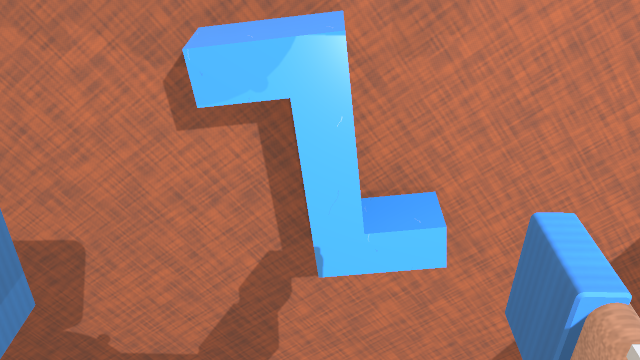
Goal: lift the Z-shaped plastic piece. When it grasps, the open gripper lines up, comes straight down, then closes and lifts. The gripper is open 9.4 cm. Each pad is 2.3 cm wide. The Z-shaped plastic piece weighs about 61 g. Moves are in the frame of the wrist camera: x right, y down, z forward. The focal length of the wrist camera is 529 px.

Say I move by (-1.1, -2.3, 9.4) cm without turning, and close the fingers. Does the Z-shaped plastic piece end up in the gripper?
Yes.

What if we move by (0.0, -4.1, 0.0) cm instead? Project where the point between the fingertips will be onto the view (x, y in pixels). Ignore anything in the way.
(267, 47)

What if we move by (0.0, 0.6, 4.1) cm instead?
(282, 258)
